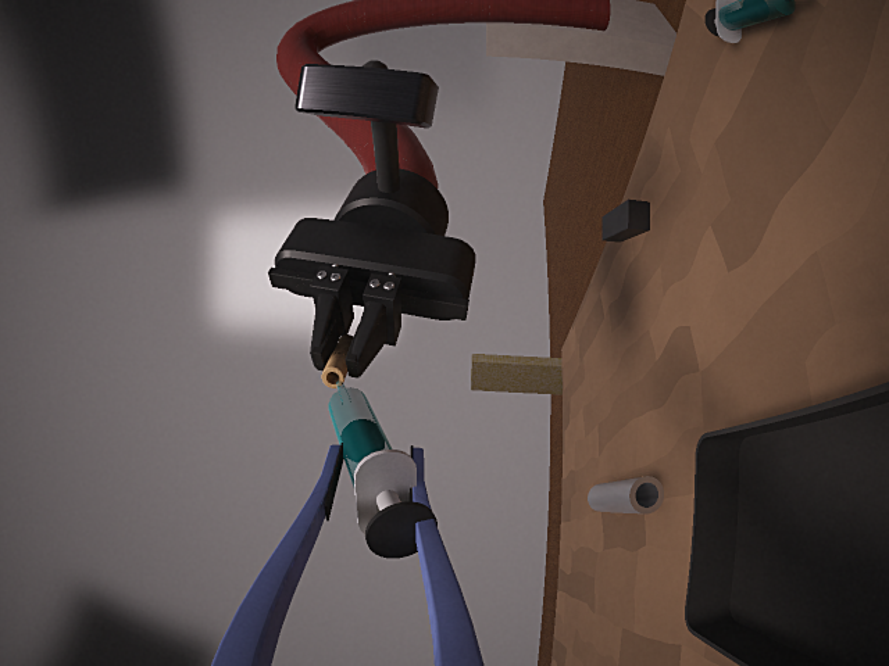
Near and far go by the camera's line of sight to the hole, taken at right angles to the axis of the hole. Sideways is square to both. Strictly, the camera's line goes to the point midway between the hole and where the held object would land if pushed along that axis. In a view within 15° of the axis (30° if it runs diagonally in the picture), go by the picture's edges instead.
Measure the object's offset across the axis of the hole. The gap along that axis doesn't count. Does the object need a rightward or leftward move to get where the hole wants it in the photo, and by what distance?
Leftward, 4.1 mm
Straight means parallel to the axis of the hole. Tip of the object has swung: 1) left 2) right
1
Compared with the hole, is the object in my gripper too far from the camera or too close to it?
It's too close to the camera.
